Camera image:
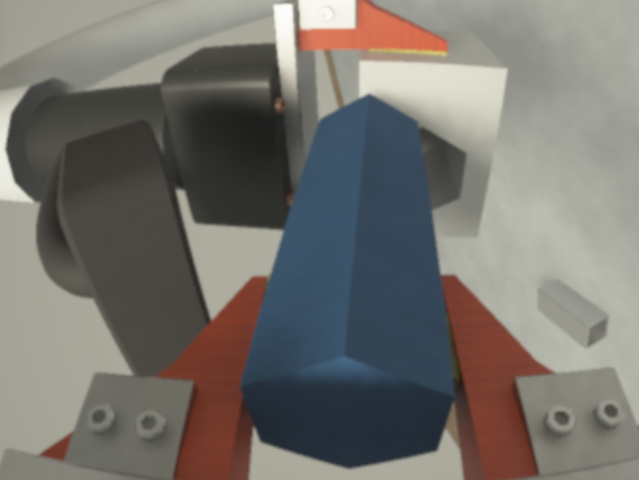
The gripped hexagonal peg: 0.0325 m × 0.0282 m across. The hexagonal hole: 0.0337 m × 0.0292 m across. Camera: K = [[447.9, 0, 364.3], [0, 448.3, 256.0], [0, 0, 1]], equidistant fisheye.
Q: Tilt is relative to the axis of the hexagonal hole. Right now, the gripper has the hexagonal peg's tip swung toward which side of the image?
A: Right
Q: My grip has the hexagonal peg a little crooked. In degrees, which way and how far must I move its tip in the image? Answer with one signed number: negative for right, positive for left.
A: 2°
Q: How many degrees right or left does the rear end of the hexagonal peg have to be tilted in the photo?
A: 2° right.
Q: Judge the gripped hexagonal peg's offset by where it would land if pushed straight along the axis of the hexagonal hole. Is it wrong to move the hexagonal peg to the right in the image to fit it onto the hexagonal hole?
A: No
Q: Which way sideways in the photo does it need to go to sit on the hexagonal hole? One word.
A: right
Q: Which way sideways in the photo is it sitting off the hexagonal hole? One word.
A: left
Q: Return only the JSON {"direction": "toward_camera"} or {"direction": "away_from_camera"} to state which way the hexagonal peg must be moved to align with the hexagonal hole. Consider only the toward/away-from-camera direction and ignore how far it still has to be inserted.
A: {"direction": "away_from_camera"}
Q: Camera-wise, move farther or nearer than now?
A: Farther
